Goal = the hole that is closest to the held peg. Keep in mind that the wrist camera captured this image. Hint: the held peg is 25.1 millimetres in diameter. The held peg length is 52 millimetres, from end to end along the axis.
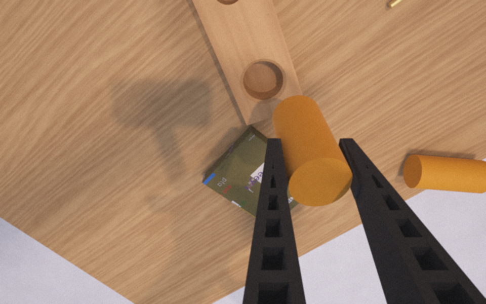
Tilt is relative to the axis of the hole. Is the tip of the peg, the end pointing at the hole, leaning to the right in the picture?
No

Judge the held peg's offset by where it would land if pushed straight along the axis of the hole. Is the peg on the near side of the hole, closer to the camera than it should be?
No

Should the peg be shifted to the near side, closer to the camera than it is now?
Yes

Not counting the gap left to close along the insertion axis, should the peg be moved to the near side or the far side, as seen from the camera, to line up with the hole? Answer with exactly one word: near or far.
near

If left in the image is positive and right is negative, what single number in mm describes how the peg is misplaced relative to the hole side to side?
-13.3 mm

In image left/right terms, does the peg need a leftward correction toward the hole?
Yes

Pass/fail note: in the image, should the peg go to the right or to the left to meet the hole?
To the left

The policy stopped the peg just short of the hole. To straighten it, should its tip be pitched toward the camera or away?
Its tip should be pitched away from the camera.

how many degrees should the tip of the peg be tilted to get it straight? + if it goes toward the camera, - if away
-5°
